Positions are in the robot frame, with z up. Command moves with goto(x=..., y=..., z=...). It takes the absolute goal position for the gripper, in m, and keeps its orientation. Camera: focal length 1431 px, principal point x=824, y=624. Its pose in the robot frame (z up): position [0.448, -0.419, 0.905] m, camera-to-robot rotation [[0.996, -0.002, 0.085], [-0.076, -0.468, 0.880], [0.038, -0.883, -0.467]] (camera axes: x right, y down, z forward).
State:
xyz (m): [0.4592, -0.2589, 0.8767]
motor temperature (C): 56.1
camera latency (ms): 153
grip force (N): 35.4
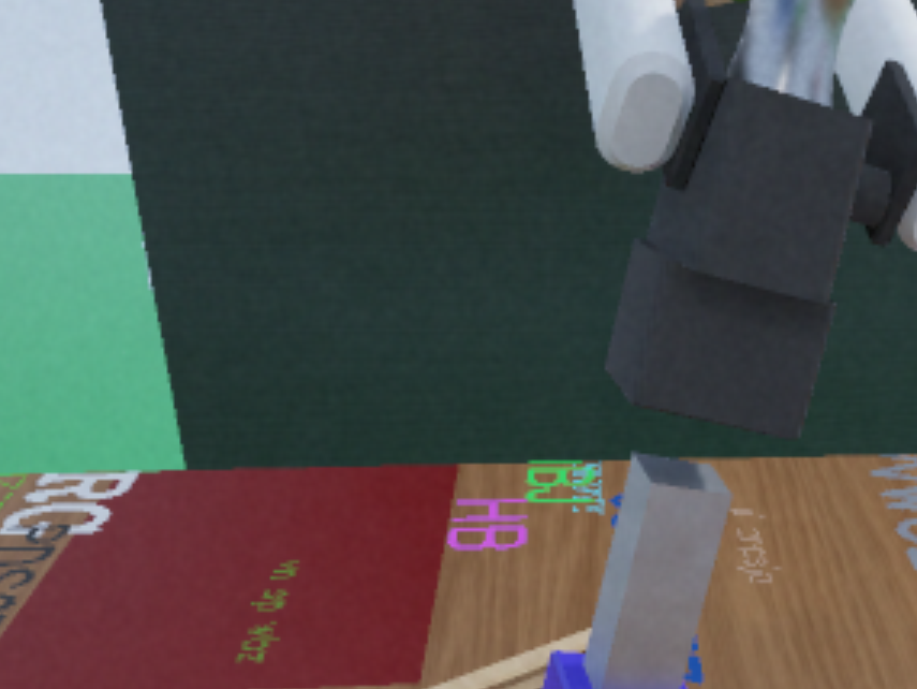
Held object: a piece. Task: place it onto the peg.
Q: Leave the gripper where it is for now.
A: goto(x=0.4592, y=-0.2589, z=0.8767)
